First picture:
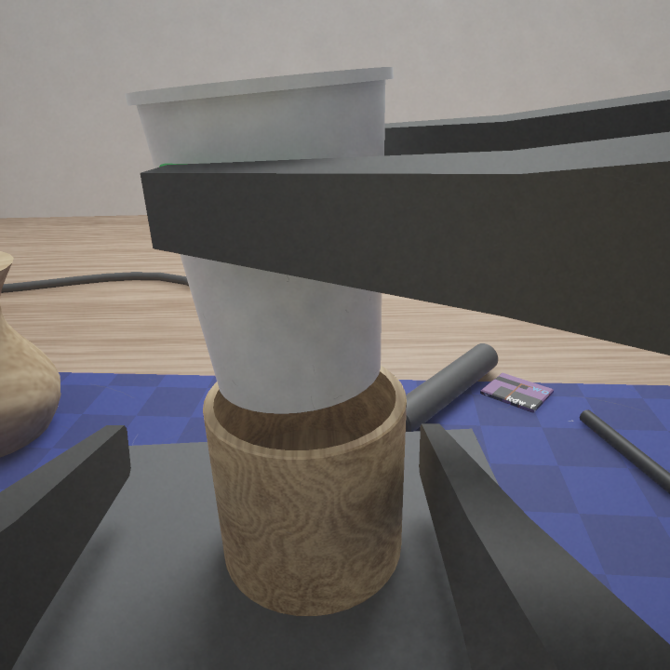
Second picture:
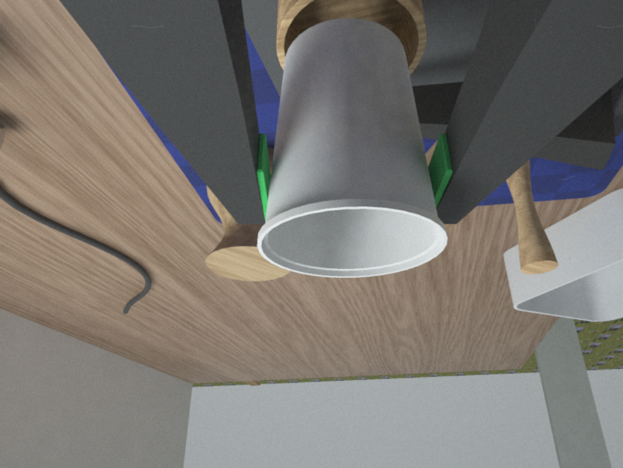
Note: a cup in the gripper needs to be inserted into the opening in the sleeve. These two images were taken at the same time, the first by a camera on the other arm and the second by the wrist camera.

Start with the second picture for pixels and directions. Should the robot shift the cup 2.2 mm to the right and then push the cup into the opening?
No. Swing the cup's tail end 4° nearer to the camera, pivoting on its tip. Then make that move, and slide it straight in.
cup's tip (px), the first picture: (299, 369)
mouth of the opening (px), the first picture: (305, 394)
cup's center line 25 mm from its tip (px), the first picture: (286, 270)
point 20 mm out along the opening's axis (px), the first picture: (300, 319)
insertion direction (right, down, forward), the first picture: [0.03, 0.90, 0.43]
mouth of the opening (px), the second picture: (350, 49)
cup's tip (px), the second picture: (344, 66)
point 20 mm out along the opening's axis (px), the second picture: (353, 96)
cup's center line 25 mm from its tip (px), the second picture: (346, 130)
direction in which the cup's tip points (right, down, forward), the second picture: [0.00, -0.92, 0.40]
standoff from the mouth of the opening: 5.7 mm
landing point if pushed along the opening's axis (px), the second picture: (344, 53)
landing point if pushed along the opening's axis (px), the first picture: (300, 389)
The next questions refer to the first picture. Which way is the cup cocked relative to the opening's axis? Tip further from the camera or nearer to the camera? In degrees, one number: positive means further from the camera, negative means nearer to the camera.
-1
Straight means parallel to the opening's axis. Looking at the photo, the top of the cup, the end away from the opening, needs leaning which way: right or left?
right
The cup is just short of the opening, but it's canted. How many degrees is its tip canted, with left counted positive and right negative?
-4°
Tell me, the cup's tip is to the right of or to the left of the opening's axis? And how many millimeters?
left, 1.0 mm
